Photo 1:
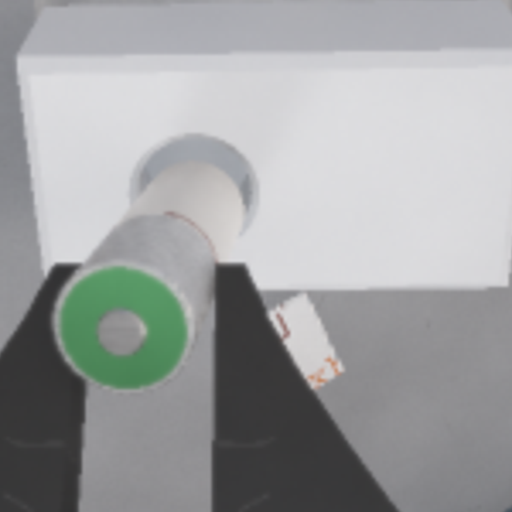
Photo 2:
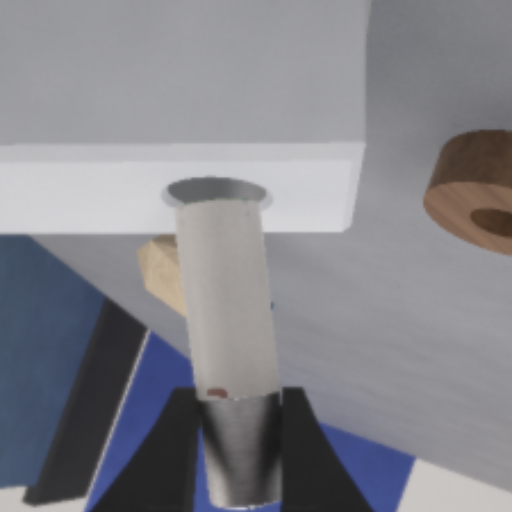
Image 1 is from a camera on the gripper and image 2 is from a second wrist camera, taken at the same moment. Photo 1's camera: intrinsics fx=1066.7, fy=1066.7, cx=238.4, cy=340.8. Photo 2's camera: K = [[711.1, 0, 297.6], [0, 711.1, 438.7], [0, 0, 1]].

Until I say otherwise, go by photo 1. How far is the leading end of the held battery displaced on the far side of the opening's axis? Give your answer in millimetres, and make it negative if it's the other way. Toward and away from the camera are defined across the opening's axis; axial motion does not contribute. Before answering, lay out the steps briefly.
Photo 1: tip at (194, 210), opening at (194, 195)
Photo 2: tip at (216, 205), opening at (217, 198)
Let g be the gap along the axis, d the offset away from photo 1's camera, and s the offset to the right in photo 1
s ≈ 0.1 mm
In photo 1 it looks 2.1 mm out along the axis: 0.42 g + 0.91 d = 2.1
In photo 2 it looks 1.0 mm out along the axis: 0.94 g - 0.34 d + 0.01 s = 1.0
Solving: g = 1.6 mm, d = 1.6 mm
Answer: 1.6
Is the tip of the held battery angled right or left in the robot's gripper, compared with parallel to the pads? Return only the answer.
Right
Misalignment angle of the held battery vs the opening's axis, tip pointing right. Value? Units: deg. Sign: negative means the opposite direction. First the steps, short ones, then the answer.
Tip at (194, 210)
50 mm back along its center line: (122, 329)
If it were straight, that would be at (176, 420)
The difference has a component of 60.3 px left
At about 9.94 px/mm, that's 60.3 / 9.94 = 6.1 mm
Its tail end leans asin(6.1 / 50) = 7° that way, so its tip points right
Answer: 7
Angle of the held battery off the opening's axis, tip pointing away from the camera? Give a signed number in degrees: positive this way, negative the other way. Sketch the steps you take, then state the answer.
Tip at (194, 210)
50 mm back along its center line: (122, 329)
If it were straight, that would be at (176, 420)
The difference has a component of 78.5 px towards the camera
At about 8.18 px/mm, that's 78.5 / 8.18 = 9.6 mm
Its tail end leans asin(9.6 / 50) = 11° that way, so its tip points away from the camera
Answer: 11
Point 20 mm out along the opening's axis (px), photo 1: (188, 261)
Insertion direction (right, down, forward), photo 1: [0.00, -0.54, 0.84]
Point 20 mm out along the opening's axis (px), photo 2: (217, 318)
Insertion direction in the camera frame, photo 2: [0.00, -1.00, 0.02]
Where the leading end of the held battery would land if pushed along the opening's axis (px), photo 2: (216, 195)
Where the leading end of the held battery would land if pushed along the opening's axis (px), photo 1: (194, 205)
